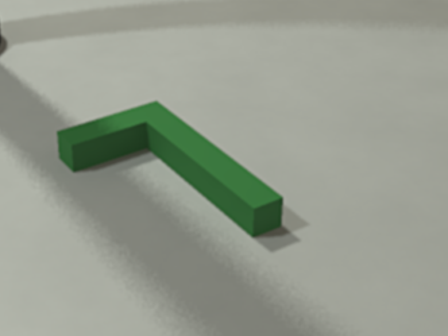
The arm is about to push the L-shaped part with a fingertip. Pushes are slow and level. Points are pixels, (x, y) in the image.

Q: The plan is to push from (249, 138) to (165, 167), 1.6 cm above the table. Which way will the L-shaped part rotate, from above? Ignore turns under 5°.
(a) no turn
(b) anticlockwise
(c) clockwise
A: c
